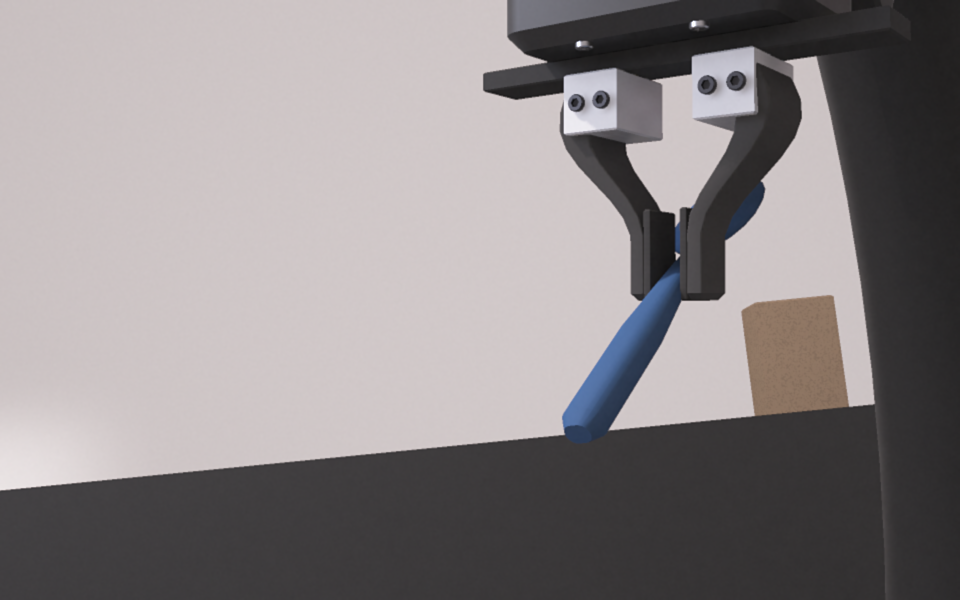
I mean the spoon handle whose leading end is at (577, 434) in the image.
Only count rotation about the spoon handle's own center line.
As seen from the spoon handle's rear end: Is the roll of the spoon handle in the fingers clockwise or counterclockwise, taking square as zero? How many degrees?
Clockwise, 10°
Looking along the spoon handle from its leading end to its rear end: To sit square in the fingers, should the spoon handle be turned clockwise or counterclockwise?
Clockwise
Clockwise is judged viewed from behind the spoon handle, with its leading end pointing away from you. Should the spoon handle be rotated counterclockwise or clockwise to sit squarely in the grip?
Counterclockwise
